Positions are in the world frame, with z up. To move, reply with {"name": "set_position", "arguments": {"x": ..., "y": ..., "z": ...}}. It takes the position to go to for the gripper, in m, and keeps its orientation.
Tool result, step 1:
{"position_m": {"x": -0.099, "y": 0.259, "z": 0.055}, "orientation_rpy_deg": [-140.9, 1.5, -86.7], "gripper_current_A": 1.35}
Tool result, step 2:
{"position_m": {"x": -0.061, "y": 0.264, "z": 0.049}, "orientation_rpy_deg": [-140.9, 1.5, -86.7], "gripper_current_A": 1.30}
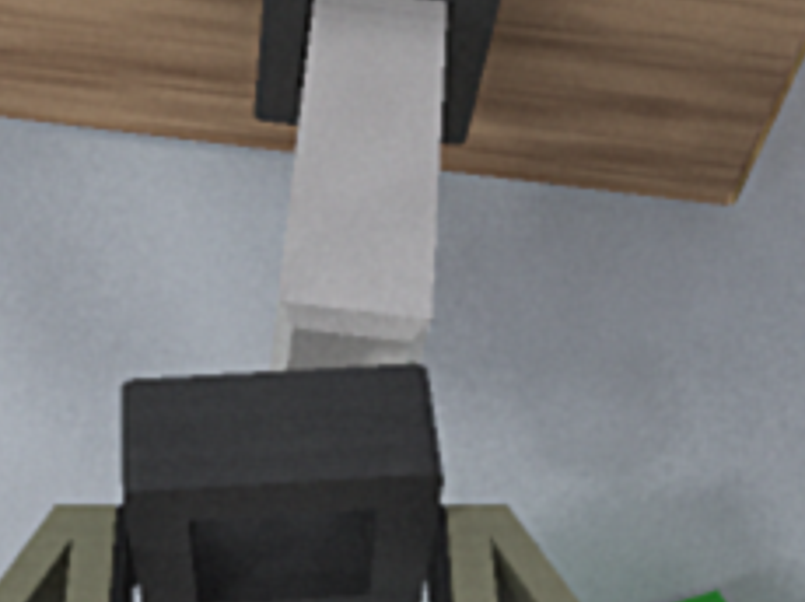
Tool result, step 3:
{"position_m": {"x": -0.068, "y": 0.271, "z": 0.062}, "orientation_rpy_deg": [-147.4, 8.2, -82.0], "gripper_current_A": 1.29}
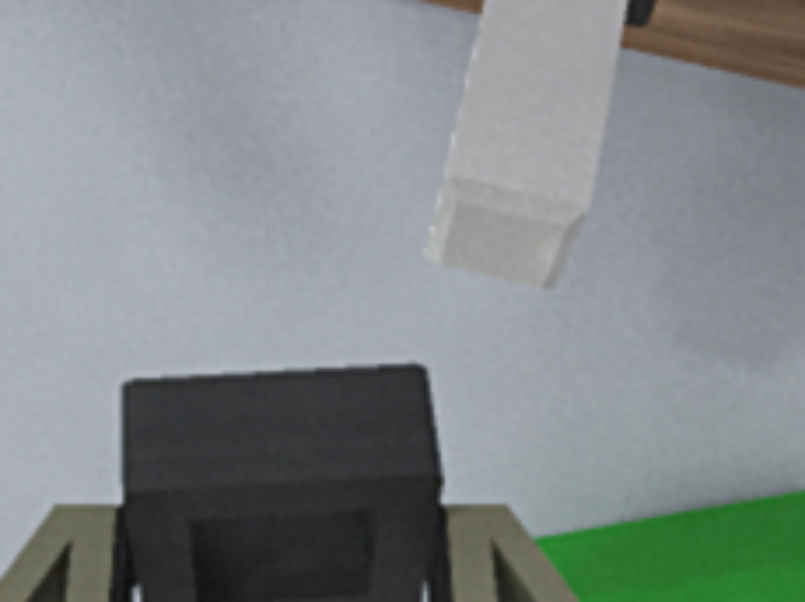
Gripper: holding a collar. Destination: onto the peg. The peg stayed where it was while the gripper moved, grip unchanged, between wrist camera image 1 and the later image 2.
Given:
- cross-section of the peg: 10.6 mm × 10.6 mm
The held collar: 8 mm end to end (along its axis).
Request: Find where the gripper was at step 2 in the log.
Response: {"x": -0.061, "y": 0.264, "z": 0.049}

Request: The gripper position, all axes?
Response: {"x": -0.068, "y": 0.271, "z": 0.062}
